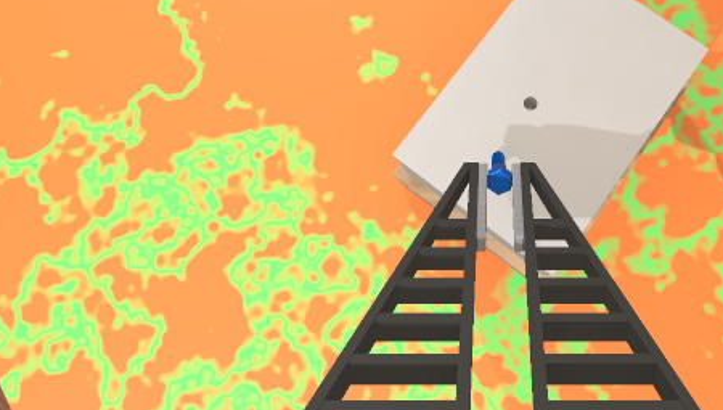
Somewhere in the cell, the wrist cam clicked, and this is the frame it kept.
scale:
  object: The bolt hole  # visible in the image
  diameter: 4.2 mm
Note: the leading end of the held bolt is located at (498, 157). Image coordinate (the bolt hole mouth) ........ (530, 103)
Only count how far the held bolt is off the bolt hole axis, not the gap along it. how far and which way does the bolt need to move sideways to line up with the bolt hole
10 mm right
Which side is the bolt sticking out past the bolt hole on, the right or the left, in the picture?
left
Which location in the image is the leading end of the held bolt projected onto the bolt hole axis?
(530, 101)
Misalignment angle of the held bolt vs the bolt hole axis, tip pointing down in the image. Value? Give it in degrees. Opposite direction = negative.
-24.6
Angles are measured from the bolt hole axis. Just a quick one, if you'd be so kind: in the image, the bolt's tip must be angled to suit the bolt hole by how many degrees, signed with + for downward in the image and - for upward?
+24.6°
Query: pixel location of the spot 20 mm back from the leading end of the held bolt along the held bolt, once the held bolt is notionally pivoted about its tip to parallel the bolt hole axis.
(498, 145)
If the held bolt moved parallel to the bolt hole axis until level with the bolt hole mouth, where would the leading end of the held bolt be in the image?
(498, 158)
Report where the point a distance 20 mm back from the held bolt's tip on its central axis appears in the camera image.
(499, 177)
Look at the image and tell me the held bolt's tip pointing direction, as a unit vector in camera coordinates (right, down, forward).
[-0.01, -0.16, 0.99]
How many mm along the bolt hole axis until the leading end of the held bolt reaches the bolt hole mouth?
Unclear when looking along the axis: about 0 to 21 mm. A side view would settle it.
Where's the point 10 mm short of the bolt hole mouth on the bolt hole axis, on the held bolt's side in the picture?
(532, 95)
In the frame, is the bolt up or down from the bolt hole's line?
It's down from the line in the frame.
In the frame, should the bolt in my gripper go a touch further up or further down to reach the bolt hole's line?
up
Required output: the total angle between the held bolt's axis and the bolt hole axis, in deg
24.6 degrees
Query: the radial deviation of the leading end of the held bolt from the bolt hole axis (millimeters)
19 mm
